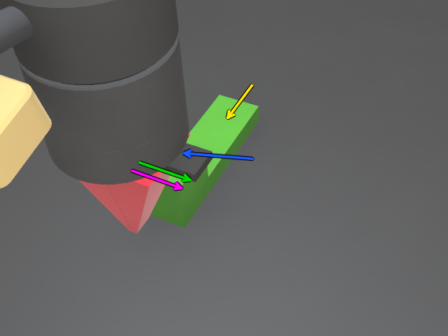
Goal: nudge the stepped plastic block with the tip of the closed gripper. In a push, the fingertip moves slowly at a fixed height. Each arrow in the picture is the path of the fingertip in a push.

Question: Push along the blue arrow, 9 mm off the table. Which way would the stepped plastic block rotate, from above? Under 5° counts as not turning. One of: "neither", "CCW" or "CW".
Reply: CCW
